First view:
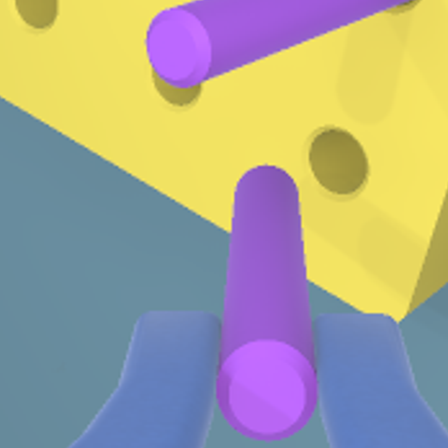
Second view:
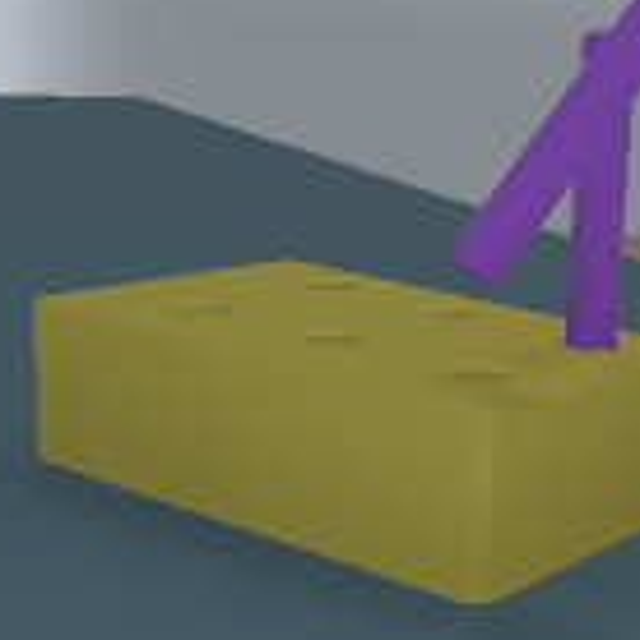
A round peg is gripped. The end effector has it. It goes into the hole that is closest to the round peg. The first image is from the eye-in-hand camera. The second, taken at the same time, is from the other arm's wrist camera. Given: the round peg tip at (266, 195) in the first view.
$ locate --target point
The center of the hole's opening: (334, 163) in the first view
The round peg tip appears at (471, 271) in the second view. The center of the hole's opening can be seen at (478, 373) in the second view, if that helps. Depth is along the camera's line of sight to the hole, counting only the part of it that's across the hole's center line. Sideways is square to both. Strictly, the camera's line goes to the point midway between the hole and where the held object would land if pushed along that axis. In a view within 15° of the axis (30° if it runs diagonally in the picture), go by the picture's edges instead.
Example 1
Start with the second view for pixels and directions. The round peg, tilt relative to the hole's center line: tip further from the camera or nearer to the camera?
further

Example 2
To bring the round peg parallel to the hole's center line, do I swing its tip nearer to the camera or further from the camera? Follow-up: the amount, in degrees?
6° nearer

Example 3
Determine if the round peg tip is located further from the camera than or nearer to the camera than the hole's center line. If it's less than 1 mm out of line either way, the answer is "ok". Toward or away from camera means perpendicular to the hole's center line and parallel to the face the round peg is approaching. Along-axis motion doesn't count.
ok

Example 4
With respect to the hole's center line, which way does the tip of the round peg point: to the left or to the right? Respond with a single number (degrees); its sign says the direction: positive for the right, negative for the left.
-32

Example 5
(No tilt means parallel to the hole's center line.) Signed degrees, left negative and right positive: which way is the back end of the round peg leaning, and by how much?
+32°
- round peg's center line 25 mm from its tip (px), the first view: (266, 247)
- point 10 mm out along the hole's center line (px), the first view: (298, 183)
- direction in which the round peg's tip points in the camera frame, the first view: [0.05, -0.04, 1.00]
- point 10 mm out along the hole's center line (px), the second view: (481, 307)
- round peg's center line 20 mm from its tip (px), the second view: (551, 162)
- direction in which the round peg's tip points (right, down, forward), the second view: [-0.60, 0.77, 0.23]
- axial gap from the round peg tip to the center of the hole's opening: 15.3 mm
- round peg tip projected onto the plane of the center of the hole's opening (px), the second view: (466, 372)
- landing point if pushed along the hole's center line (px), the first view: (323, 163)

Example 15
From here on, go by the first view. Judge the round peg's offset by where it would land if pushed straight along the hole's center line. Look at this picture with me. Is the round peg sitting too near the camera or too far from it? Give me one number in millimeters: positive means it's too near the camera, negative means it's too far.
-1.6 mm

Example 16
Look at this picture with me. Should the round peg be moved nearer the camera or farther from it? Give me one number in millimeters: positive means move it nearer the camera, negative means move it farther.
+1.6 mm
